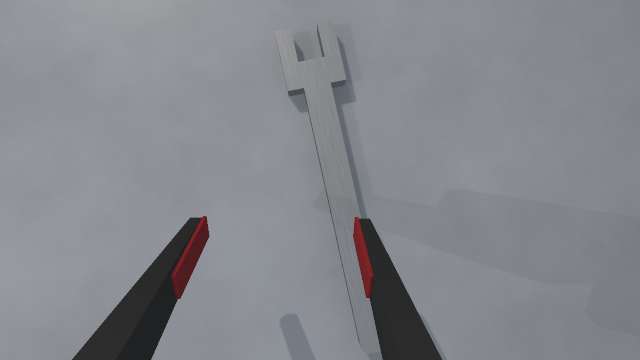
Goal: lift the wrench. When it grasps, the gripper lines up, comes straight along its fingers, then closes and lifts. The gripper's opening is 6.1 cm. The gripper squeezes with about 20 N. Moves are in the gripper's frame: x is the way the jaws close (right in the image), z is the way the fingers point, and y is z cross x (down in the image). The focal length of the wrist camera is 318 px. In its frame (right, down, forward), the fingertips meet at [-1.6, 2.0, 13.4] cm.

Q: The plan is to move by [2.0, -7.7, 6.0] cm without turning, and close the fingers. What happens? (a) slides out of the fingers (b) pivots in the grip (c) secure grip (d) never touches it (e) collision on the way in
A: d

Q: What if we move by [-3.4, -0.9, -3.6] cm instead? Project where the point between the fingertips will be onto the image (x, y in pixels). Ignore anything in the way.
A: [159, 269]

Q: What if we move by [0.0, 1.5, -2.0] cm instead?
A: [279, 288]

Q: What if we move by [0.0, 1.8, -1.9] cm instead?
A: [279, 291]

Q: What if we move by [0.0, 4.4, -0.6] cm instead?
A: [283, 312]
